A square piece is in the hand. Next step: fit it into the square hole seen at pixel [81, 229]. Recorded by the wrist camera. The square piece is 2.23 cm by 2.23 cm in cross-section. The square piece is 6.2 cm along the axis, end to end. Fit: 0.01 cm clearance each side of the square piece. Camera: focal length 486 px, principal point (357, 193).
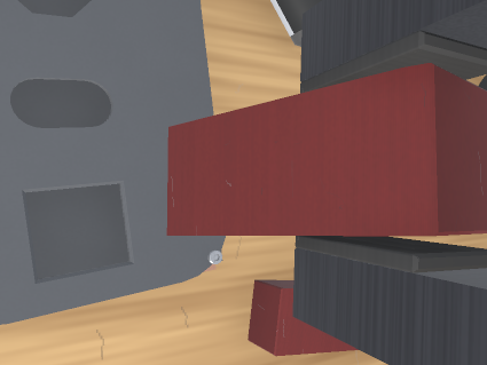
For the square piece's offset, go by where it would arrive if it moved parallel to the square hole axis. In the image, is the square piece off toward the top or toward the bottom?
Top

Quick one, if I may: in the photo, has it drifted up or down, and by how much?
Up, 11.0 mm

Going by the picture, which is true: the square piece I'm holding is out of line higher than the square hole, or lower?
higher

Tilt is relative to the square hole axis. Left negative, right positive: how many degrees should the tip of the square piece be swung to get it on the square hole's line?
10°

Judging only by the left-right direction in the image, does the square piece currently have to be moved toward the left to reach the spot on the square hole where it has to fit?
Yes

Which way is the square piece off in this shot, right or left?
It's off to the right.

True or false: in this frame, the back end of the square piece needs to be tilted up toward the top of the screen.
False

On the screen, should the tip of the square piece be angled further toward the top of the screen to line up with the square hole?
Yes

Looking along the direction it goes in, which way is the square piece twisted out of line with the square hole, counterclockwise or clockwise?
It's twisted 9° clockwise out of line.

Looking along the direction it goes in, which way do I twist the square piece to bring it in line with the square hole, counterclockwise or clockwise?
Twist it 9° counterclockwise.
